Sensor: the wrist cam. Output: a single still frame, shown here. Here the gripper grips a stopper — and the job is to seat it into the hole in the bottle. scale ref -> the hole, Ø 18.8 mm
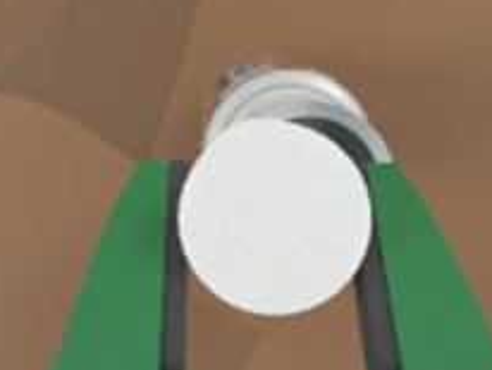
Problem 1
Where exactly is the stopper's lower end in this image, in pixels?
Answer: (262,183)
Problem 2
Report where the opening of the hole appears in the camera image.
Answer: (309,187)
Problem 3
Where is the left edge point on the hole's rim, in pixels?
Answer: (238,187)
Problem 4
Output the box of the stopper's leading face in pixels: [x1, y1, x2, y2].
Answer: [198, 119, 326, 247]
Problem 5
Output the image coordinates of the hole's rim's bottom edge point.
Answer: (309,258)
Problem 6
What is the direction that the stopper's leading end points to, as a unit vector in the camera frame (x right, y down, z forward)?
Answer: [0.01, 0.00, 1.00]
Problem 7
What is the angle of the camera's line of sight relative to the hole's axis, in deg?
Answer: 11
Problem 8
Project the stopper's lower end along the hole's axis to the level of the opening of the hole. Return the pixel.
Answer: (262,183)
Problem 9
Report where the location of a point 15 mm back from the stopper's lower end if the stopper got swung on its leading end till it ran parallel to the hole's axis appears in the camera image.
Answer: (269,204)
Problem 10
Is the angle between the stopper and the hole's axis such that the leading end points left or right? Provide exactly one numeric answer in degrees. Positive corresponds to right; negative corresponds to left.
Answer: 0
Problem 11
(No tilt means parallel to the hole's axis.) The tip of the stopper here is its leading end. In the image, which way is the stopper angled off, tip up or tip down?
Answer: Tip down
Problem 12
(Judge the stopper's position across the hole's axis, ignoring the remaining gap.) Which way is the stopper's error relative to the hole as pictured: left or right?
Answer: Left
